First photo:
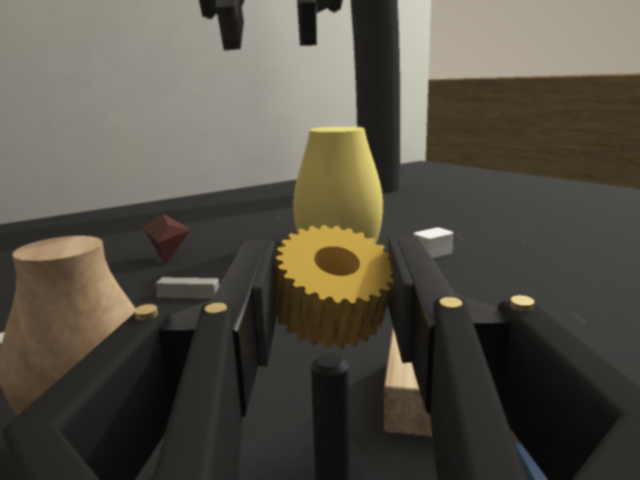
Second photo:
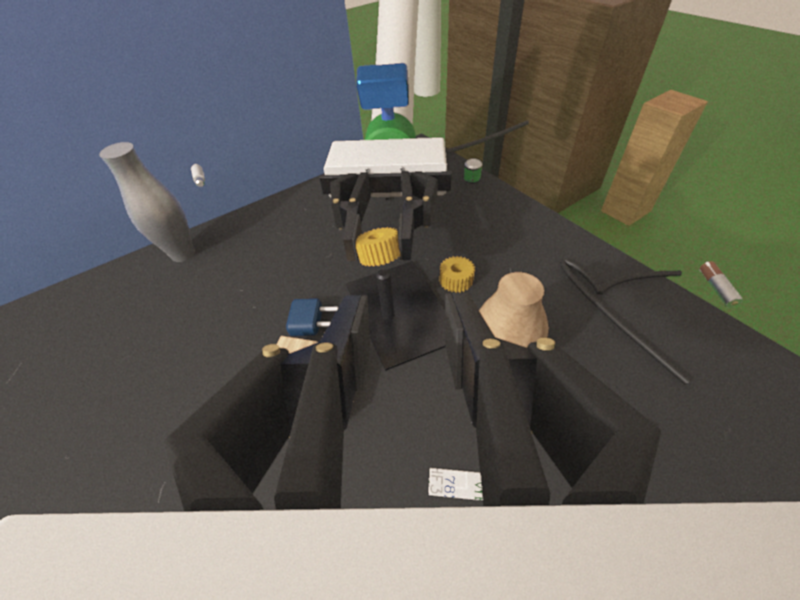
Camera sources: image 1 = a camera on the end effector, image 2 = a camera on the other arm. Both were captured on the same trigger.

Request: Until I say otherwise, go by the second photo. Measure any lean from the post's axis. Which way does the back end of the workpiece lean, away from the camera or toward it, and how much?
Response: Away from the camera, 21 degrees.
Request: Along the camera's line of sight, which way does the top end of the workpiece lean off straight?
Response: Away from the camera
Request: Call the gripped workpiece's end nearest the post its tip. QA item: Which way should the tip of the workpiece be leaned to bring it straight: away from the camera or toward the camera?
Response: The tip should be leaned 21° away from the camera.
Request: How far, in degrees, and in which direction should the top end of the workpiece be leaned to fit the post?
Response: 7° to the right
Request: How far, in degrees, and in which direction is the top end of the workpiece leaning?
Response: 7° to the left
